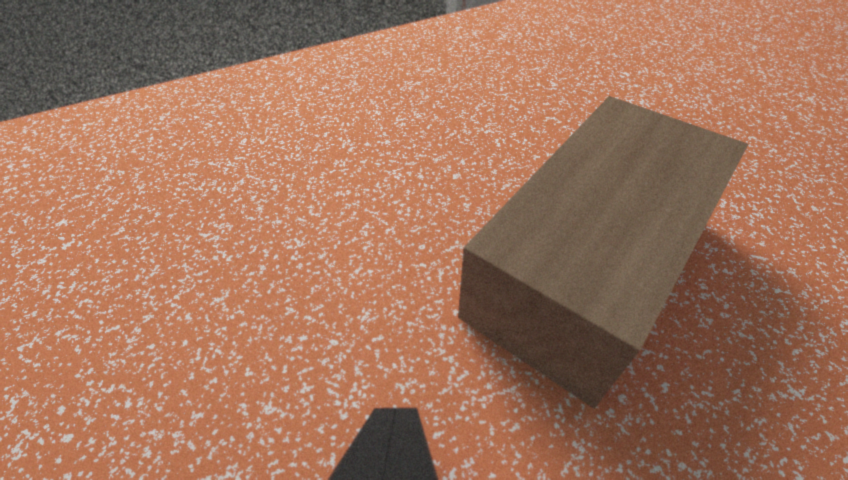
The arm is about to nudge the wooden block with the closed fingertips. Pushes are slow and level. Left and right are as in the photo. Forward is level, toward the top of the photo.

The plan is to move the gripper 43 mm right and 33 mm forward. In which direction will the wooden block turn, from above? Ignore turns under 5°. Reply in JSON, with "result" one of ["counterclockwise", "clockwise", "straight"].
{"result": "straight"}

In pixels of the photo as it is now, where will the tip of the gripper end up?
(529, 314)

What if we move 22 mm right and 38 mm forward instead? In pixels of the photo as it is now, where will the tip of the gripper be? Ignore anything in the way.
(465, 302)
